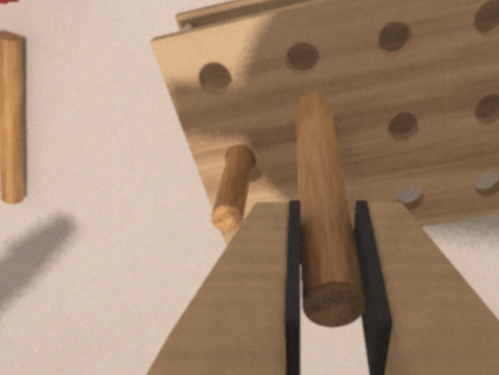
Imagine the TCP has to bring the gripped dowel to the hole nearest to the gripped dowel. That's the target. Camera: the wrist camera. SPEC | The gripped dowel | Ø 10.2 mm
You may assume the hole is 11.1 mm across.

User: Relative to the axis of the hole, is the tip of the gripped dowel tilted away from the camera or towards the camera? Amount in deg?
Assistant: Towards, 0.9°

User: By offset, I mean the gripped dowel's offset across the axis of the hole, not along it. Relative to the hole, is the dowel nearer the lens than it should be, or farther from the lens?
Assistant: Farther

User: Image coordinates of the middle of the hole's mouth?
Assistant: (303, 59)

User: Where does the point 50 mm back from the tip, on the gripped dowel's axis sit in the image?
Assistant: (322, 198)

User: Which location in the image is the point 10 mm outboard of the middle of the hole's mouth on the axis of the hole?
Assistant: (303, 68)

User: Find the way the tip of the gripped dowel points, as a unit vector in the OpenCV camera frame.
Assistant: [-0.02, -0.60, 0.80]

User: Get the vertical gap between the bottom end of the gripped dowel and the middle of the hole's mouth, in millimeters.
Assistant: 33.5 mm

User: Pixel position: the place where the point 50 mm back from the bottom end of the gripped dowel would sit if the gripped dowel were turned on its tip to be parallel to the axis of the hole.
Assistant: (317, 195)

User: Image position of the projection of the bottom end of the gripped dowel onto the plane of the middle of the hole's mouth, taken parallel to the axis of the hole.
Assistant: (311, 73)

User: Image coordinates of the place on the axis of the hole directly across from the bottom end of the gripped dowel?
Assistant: (303, 92)
